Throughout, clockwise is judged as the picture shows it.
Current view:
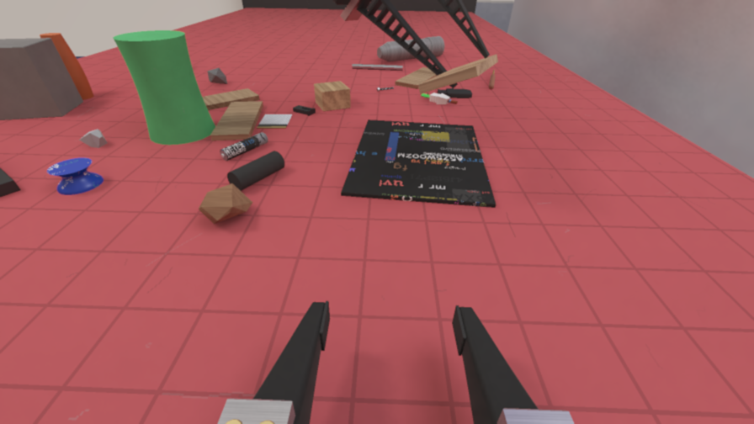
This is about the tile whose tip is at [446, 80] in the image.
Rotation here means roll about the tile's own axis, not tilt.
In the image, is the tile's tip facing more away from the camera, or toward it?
toward

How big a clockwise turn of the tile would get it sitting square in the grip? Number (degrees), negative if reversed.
-26
